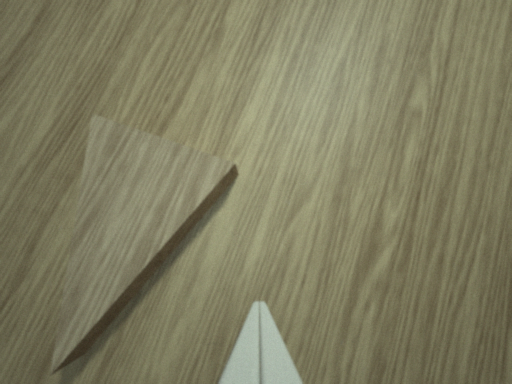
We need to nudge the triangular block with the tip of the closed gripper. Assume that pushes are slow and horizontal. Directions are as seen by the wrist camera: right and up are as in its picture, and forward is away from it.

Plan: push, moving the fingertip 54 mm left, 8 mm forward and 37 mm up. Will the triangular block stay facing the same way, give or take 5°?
Yes

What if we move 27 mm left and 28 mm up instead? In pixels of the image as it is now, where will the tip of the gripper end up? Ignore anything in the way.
[195, 239]

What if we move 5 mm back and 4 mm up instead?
[259, 300]

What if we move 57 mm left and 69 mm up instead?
[127, 143]
